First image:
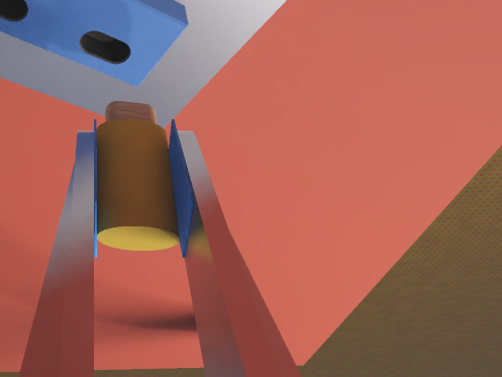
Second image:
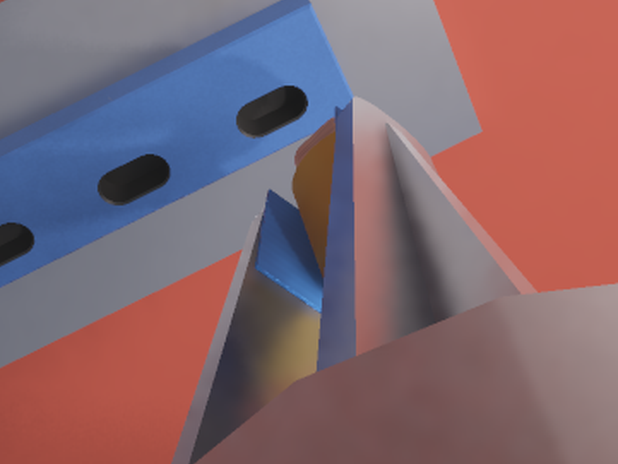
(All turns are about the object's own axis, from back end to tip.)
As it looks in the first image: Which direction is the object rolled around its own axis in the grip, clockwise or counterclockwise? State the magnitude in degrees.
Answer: Clockwise, 9 degrees

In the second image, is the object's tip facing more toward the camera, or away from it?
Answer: Away

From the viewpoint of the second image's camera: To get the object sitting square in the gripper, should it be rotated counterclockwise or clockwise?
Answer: Counterclockwise
